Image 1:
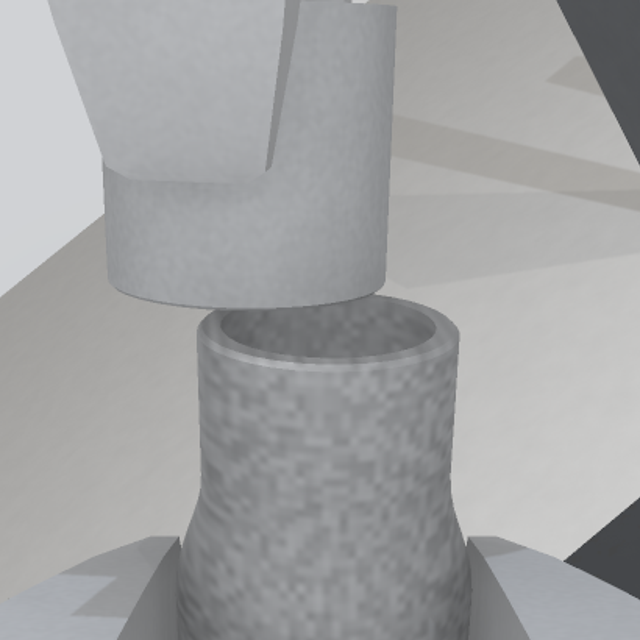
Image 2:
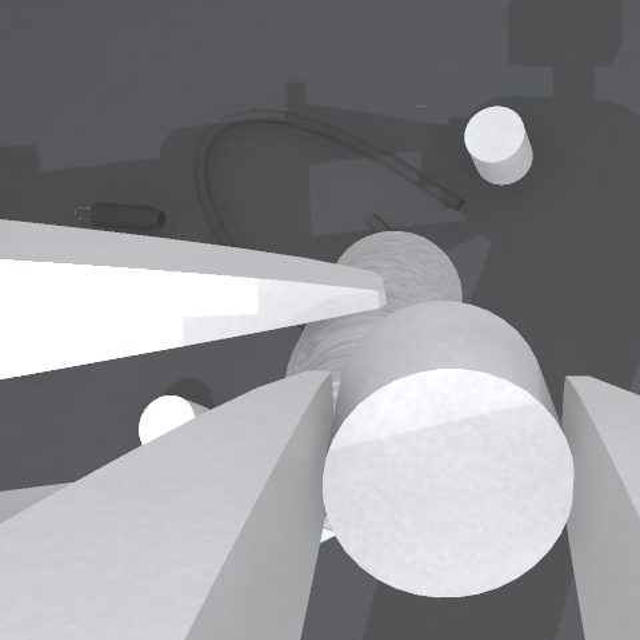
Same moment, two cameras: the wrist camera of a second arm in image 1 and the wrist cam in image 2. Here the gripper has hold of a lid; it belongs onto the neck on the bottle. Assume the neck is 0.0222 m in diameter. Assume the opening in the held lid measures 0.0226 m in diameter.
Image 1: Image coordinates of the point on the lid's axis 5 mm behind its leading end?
(247, 225)

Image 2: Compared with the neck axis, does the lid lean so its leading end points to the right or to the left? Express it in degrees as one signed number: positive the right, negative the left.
-2.7

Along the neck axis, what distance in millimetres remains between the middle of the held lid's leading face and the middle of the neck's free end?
0.7 mm

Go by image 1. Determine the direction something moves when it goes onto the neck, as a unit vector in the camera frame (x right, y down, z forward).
[-0.01, 0.91, 0.41]

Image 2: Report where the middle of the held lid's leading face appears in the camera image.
(441, 398)

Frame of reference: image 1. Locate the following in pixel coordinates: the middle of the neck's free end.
(328, 324)

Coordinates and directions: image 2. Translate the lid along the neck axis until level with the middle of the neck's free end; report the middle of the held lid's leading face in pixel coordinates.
(441, 396)

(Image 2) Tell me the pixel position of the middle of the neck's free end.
(359, 461)

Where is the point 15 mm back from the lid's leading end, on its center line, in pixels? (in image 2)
(446, 450)

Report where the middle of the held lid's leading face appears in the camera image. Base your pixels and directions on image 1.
(247, 279)

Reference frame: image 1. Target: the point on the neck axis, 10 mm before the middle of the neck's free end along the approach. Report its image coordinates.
(330, 204)

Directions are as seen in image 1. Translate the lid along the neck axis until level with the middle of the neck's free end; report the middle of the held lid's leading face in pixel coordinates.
(247, 287)

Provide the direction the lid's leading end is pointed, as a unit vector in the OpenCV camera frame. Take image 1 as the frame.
[-0.02, 0.93, 0.36]

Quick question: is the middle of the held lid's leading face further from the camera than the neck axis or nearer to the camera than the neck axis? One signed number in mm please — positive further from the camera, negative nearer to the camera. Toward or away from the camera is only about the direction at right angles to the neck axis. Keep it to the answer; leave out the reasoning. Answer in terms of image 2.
-10.3

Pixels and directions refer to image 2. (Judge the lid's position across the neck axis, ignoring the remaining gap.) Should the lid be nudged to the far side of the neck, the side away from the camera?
Yes

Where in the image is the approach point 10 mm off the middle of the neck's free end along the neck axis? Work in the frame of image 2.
(351, 498)

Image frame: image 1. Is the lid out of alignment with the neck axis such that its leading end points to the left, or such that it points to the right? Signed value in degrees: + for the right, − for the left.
-0.5

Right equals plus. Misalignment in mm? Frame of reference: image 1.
-7.2 mm

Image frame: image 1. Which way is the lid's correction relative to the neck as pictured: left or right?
Right
